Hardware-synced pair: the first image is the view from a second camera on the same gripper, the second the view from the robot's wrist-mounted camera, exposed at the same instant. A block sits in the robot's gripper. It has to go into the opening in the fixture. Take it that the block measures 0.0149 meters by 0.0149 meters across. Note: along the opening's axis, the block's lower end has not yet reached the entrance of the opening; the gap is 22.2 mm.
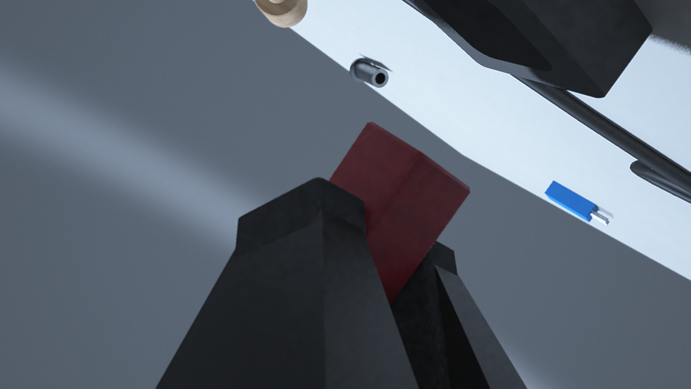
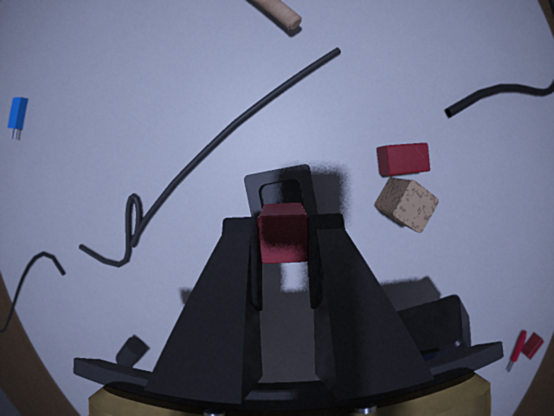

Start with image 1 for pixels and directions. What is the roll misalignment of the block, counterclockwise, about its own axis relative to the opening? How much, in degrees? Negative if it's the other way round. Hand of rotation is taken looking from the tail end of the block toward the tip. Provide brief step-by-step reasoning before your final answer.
Across its tip, its midline runs from [395, 138] to [448, 171]
Matched to the opening, that would run from [399, 141] to [444, 169]
So it's rolled about 8° clockwise
Answer: -8

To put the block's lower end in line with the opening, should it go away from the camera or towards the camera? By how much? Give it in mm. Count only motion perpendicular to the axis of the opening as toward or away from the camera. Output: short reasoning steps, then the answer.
Tip at [420, 154], opening at [483, 30]
Gap along the axis ≈ 22.2 mm
Pushed straight in, it lands at [502, 33]
Its miss has a component of 7.4 px towards the camera
Scale that way ≈ 1.95 px/mm
Offset = 7.4 / 1.95 = 3.8 mm
Answer: Away, 3.8 mm
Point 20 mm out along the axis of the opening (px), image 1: [413, 134]
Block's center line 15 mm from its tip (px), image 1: [367, 230]
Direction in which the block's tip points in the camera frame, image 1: [0.56, -0.82, -0.12]
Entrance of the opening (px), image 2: [282, 202]
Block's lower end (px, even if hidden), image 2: [283, 222]
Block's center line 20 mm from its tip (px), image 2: [283, 236]
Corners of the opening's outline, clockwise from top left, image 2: [257, 185], [299, 177], [306, 219], [265, 226]
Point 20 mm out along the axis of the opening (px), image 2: [281, 209]
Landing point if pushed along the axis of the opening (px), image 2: [284, 212]

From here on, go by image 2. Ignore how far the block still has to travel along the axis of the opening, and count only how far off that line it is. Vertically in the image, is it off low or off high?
Low

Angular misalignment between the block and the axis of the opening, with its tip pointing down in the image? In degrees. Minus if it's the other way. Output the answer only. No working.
0
